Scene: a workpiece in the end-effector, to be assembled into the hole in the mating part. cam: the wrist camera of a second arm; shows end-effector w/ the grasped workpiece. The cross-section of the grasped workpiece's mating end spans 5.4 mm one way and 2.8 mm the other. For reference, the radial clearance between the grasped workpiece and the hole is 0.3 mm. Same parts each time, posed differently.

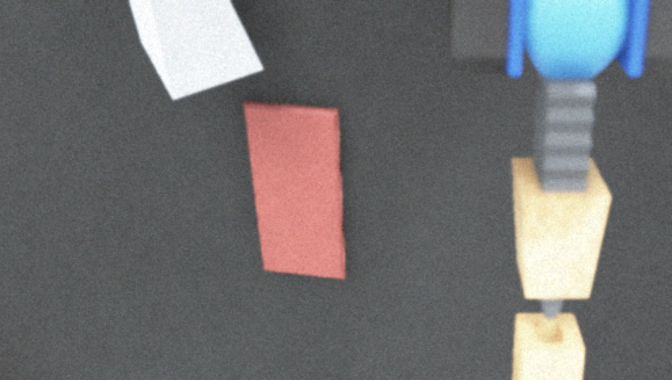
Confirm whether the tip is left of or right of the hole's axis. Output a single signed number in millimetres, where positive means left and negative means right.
0.1

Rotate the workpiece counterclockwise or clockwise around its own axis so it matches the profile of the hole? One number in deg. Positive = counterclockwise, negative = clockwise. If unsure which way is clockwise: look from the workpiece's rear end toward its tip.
0

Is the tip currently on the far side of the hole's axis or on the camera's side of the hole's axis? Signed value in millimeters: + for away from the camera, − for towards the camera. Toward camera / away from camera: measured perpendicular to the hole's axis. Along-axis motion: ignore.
-0.2

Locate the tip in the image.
(549, 313)

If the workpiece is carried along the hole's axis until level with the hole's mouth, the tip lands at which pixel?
(548, 332)

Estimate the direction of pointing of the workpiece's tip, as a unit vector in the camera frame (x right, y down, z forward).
[0.00, 0.89, 0.46]

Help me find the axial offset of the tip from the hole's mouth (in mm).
2.6

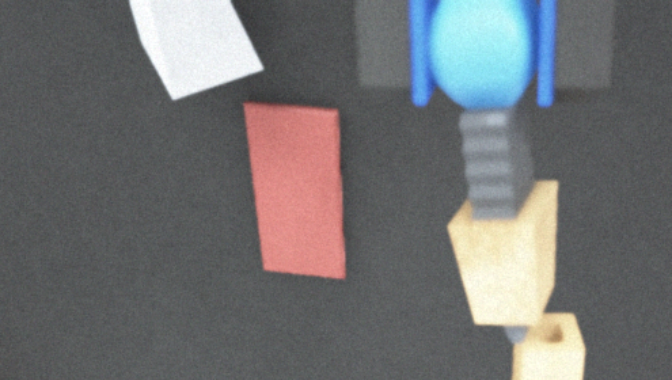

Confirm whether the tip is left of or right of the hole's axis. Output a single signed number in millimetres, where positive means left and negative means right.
3.7

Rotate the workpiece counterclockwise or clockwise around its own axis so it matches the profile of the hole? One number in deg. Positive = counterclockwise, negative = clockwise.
17

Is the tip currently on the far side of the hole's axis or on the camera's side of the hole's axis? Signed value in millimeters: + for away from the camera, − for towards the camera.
-2.8

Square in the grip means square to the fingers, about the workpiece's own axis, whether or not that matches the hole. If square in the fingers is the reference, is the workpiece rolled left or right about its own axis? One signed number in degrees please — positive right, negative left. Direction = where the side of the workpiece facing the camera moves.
-9

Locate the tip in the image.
(519, 338)

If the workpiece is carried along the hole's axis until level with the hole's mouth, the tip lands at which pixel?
(519, 340)

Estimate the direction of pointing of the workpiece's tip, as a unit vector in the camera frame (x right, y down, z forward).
[0.14, 0.88, 0.45]

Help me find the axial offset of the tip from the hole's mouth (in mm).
0.3

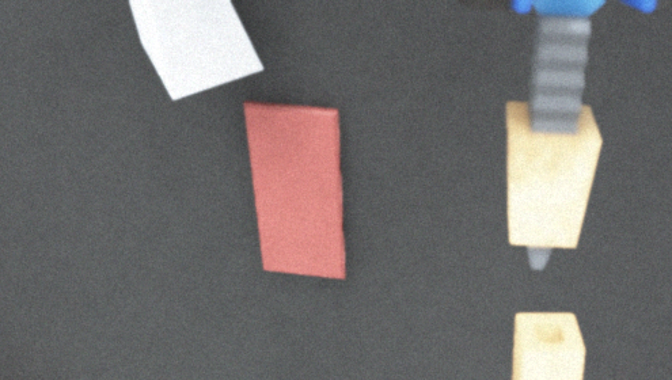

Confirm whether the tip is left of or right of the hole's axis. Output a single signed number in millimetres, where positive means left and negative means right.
2.1

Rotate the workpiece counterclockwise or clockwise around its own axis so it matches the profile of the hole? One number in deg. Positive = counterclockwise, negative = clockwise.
3

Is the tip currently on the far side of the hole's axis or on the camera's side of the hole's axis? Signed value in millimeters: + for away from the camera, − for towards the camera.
-0.3

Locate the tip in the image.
(536, 264)

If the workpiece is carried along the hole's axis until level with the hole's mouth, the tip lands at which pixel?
(532, 331)

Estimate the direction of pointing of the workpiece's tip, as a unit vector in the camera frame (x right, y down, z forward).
[-0.04, 0.88, 0.48]

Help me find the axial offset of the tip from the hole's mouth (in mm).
9.4

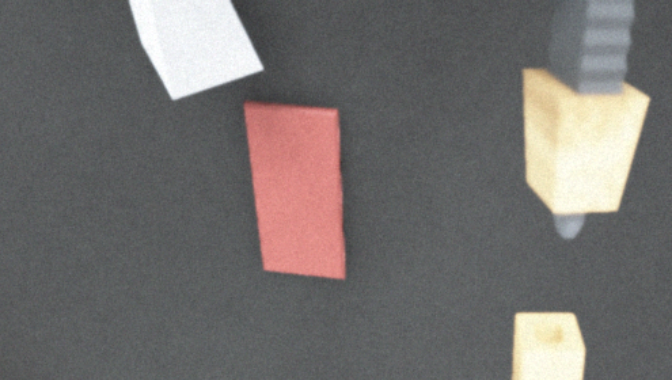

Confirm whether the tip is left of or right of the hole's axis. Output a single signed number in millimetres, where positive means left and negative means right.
-1.2

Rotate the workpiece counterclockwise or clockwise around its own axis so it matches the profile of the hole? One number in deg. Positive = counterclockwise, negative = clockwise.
-11

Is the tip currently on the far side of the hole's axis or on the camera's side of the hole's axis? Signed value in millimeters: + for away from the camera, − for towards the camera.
-0.2

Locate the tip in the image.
(565, 233)

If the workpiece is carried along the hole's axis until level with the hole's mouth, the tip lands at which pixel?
(558, 333)

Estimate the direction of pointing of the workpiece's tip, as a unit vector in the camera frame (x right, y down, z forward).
[-0.04, 0.89, 0.46]

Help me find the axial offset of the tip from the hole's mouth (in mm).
13.6

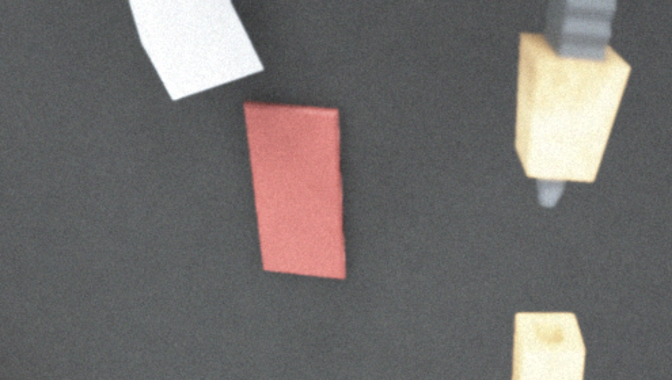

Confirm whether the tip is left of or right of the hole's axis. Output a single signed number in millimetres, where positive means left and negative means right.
1.4

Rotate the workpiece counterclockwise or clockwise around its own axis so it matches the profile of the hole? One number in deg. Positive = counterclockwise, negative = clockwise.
-2

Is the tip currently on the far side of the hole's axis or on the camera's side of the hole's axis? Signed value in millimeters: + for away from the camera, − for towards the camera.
0.7

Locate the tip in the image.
(546, 202)

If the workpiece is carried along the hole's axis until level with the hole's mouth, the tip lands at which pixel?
(538, 328)

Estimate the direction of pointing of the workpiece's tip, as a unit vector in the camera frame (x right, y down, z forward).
[-0.10, 0.88, 0.46]

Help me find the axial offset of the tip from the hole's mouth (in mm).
17.1

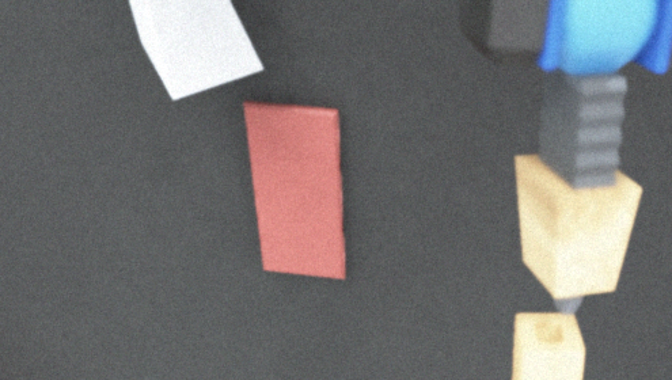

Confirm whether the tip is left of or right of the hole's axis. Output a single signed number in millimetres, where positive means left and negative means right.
-1.7

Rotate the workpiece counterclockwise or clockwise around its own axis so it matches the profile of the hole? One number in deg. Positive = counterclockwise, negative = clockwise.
-15

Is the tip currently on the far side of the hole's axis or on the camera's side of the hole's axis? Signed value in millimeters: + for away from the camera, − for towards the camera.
-0.8

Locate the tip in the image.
(564, 309)

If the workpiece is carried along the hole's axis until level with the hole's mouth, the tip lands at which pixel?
(562, 335)

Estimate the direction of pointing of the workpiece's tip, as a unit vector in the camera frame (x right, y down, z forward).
[0.00, 0.87, 0.49]

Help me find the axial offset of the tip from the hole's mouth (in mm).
3.6

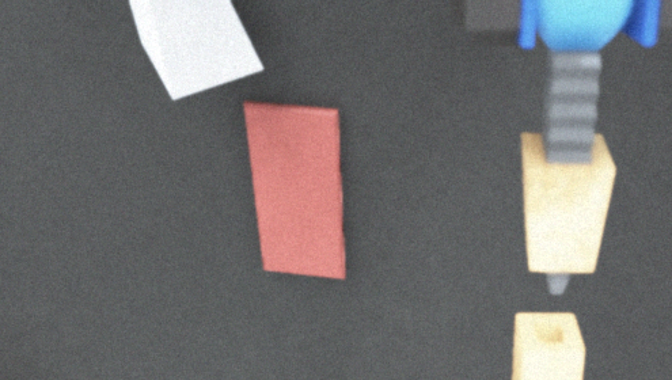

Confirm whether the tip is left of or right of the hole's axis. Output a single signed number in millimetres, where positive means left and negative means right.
-0.5

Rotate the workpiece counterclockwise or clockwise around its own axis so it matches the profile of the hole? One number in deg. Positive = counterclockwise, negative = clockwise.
3

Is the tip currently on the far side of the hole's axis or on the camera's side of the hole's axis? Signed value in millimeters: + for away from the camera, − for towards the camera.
1.6

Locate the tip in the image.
(555, 289)

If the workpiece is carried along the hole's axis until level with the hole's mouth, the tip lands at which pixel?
(553, 326)

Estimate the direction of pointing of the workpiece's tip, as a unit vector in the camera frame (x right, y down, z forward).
[0.00, 0.89, 0.46]

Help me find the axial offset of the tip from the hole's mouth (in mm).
5.3

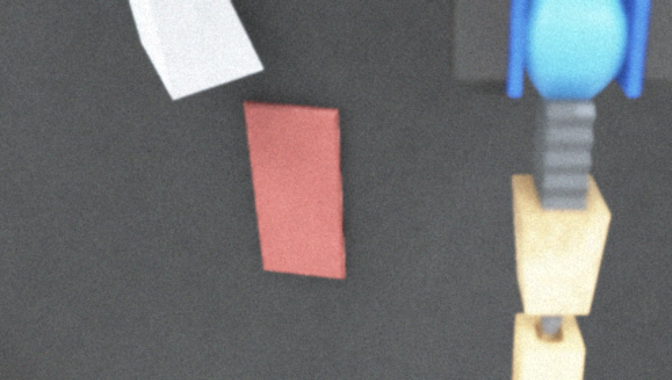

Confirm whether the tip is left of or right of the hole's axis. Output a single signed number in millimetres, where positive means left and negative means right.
0.0

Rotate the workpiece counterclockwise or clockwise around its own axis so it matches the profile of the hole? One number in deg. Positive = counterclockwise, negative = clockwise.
0

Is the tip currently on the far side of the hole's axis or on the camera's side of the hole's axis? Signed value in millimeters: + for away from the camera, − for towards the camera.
0.0

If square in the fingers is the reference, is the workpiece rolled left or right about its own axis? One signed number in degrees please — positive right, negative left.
0

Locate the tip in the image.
(549, 328)

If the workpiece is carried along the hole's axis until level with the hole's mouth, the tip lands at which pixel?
(549, 331)

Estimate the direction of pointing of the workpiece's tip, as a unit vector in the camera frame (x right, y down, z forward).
[0.00, 0.89, 0.46]

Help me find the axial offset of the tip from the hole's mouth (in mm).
0.4
